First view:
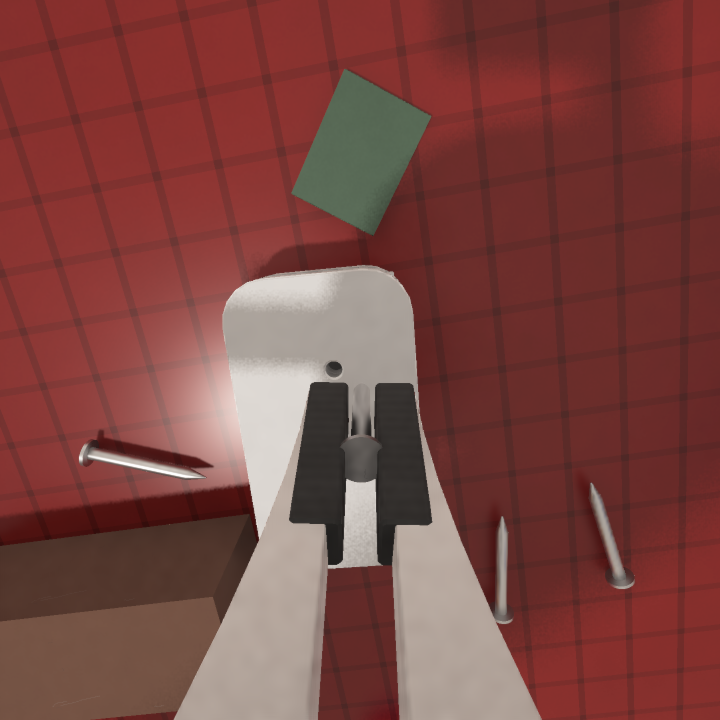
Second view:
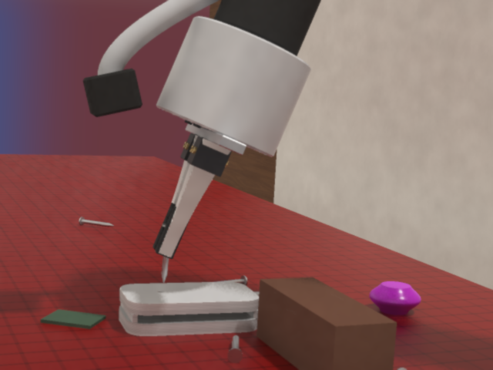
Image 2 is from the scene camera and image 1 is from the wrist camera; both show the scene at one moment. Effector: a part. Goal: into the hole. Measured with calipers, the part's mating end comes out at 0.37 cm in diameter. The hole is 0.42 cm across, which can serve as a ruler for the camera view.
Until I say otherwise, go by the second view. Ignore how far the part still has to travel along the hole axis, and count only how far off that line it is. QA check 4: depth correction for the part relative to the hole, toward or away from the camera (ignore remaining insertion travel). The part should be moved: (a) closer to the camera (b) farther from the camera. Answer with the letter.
a
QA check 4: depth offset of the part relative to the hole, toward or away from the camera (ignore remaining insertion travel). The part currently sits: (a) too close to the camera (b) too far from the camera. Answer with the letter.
b
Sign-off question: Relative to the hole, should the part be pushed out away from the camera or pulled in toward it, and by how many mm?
In toward the camera, 7.2 mm
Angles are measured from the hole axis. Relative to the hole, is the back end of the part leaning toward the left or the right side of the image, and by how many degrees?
Toward the right side, 2 degrees
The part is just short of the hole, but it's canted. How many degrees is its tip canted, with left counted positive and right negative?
+2°
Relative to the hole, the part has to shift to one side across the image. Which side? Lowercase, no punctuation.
left
